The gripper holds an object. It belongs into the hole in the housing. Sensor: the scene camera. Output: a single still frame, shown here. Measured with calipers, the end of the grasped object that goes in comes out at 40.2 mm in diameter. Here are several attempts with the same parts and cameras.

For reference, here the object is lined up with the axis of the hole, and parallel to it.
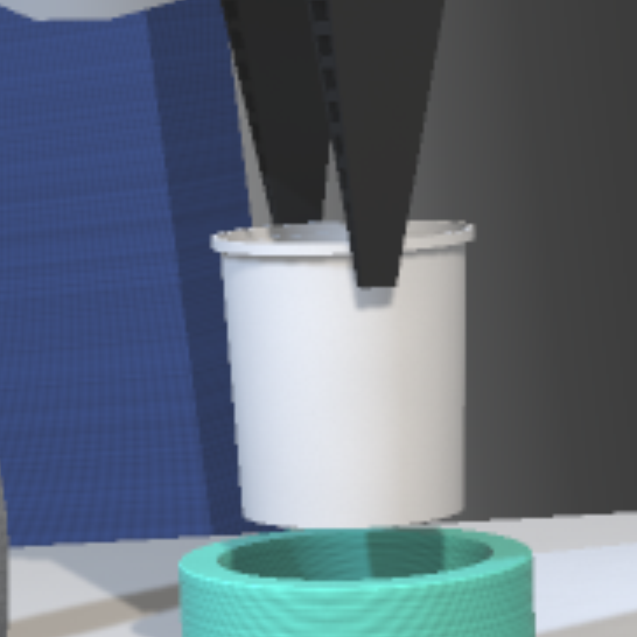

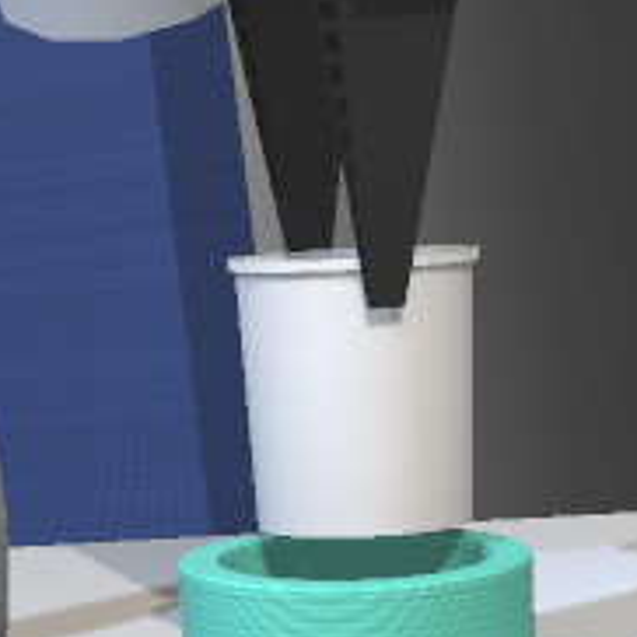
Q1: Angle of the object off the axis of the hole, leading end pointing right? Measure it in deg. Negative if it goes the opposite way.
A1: 1

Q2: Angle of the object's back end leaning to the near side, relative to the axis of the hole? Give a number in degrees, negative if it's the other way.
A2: -3

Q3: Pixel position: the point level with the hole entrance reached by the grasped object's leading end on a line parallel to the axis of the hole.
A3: (365, 536)

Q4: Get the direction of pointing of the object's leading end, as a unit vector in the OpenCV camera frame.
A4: [0.05, 1.00, 0.07]

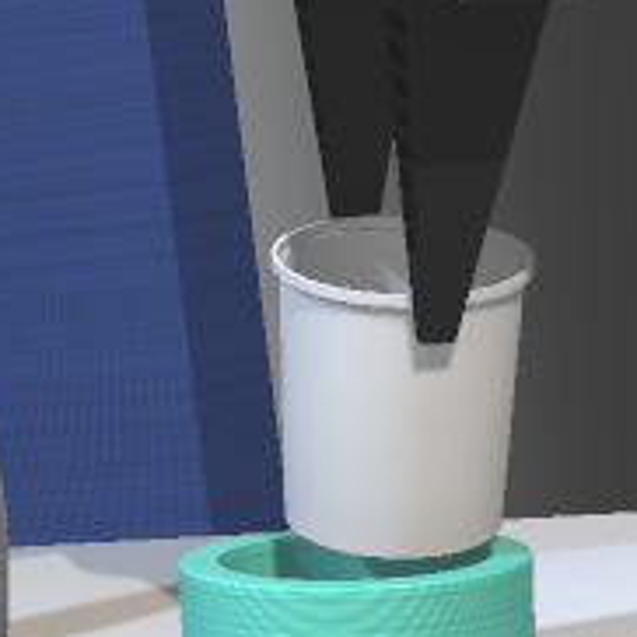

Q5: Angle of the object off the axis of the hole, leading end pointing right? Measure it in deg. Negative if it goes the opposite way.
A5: -4

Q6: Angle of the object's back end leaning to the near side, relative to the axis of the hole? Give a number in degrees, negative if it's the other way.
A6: 13

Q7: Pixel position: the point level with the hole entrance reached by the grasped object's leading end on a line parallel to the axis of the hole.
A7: (394, 543)

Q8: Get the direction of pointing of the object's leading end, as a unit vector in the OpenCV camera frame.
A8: [0.01, 0.94, 0.34]

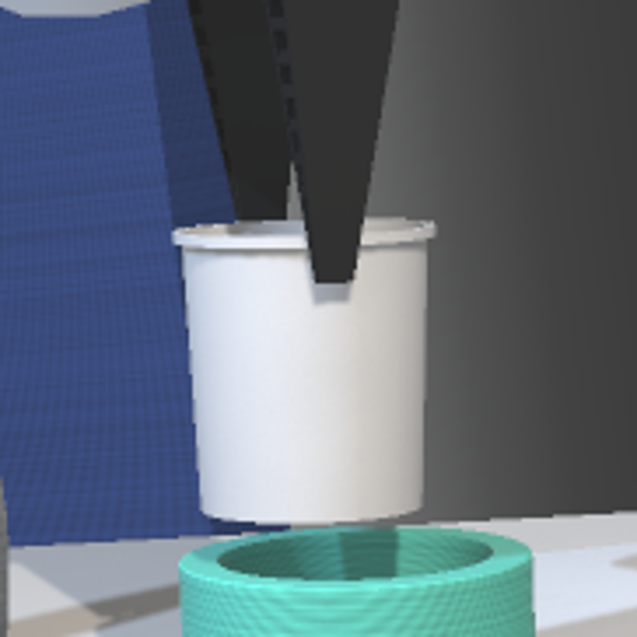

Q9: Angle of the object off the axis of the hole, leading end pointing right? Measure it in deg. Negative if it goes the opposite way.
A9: -1

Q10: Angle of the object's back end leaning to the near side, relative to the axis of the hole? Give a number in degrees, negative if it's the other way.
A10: -1

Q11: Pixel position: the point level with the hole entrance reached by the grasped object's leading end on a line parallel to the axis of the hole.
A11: (313, 558)

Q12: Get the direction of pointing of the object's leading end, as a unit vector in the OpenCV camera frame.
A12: [0.04, 0.99, 0.10]
